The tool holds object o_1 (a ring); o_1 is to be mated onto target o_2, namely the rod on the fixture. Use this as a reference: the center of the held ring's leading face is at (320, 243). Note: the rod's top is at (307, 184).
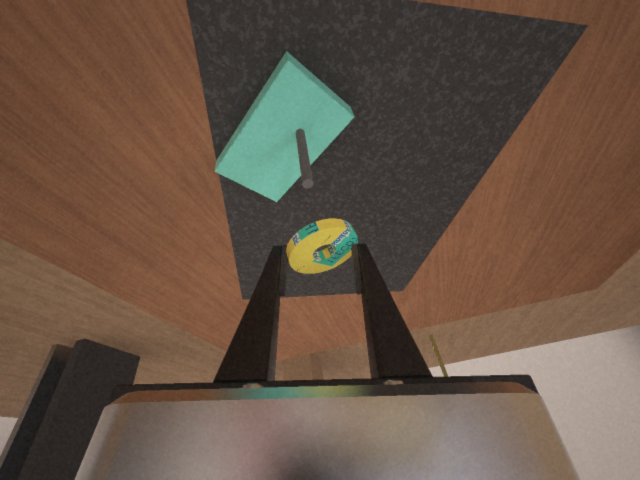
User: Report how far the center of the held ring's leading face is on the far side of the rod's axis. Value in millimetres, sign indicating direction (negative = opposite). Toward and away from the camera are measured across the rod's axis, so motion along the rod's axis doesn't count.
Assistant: -0.7
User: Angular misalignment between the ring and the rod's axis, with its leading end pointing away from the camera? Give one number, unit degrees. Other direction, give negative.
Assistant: -2
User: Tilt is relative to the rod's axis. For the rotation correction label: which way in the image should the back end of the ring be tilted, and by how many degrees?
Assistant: Left, 11°
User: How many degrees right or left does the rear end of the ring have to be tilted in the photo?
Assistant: 11° left.
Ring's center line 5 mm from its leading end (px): (324, 252)
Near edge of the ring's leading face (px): (317, 220)
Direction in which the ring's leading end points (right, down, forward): [-0.32, -0.75, 0.58]
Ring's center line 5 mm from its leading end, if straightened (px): (322, 252)
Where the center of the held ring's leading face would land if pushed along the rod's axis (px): (310, 182)
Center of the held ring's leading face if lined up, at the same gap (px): (317, 245)
